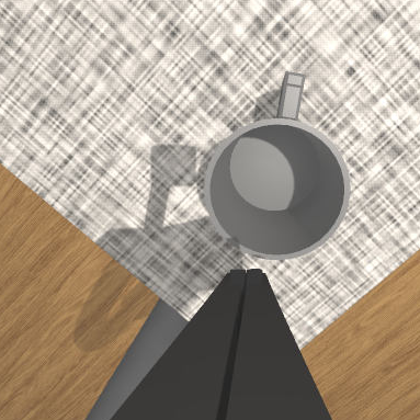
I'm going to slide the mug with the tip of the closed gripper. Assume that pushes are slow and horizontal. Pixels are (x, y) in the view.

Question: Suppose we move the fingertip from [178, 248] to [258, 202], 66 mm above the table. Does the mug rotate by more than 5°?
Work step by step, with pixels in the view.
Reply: In the view, it goes mostly right.
The center of mass is at [276, 168]. Projected to the push's height, it's at [277, 175].
The push's line passes below the center of mass.
Pushing right, below the center of mass, turns it counterclockwise.
Answer: Yes
